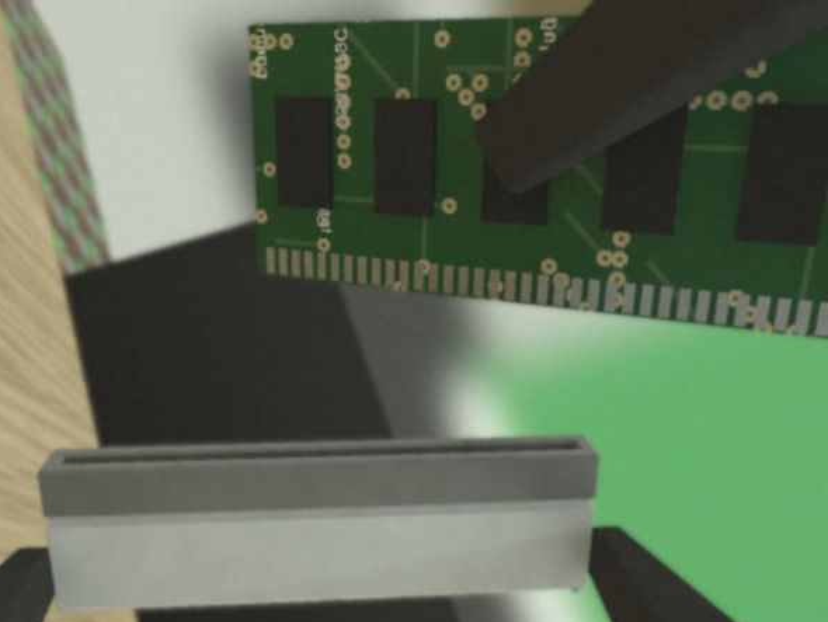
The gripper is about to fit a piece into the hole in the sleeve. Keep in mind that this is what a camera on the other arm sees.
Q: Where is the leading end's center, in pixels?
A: [514, 302]
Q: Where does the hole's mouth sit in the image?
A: [326, 451]
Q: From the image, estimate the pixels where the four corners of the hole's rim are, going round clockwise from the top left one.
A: [69, 454], [570, 440], [575, 448], [64, 463]
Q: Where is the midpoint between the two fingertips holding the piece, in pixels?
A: [504, 171]
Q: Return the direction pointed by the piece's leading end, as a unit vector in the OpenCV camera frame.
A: [-0.01, 0.95, 0.32]
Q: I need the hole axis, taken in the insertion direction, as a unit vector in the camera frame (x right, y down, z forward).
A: [-0.01, 0.95, 0.32]
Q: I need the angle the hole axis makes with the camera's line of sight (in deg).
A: 63 degrees
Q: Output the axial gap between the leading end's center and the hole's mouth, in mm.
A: 24 mm
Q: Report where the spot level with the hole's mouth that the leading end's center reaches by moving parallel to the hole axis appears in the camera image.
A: [502, 477]
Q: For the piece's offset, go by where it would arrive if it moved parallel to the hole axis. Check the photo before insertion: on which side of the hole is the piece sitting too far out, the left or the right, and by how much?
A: The right, 25 mm
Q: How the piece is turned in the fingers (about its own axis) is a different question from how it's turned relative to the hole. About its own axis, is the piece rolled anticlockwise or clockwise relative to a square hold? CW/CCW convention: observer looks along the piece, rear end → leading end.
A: anticlockwise
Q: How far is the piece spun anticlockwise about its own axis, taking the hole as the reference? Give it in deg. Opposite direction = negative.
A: -28
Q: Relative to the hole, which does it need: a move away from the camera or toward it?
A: away
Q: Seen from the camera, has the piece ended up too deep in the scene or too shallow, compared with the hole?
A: Too shallow
